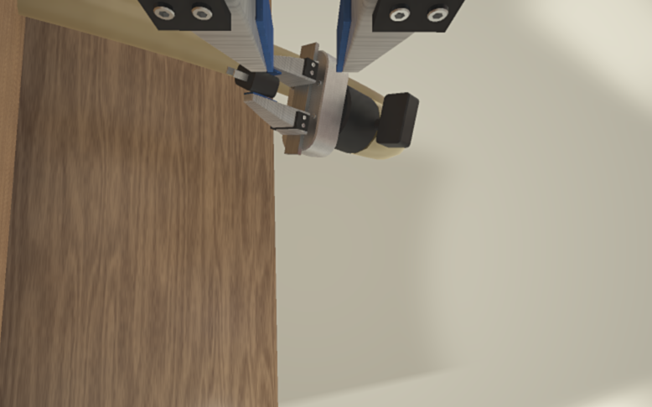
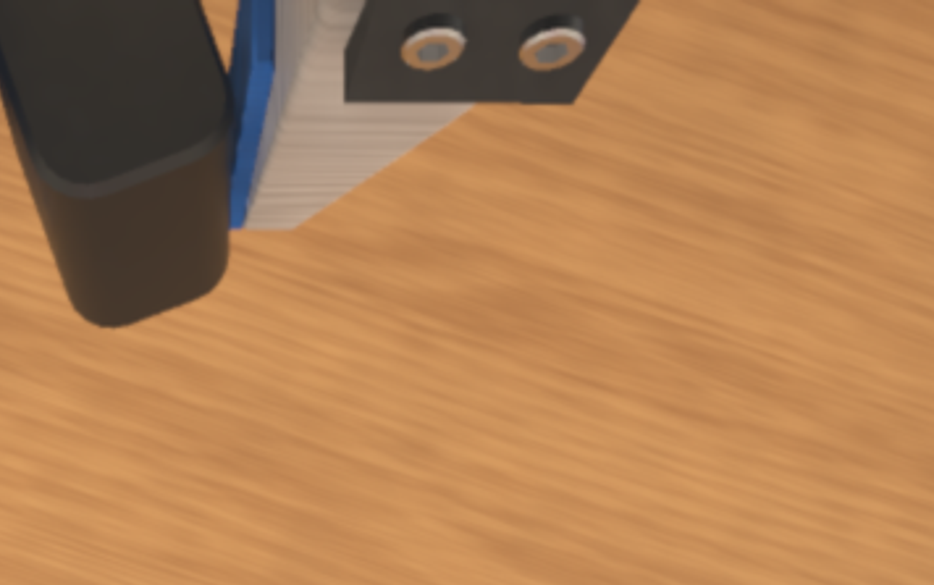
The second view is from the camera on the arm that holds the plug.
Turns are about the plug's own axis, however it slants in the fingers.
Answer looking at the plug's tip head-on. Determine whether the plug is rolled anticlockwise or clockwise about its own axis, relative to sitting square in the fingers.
Clockwise
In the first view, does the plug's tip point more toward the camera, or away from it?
Toward
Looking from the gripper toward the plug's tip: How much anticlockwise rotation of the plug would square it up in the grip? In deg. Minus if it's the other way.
-20
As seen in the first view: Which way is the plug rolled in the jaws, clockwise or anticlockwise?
Clockwise
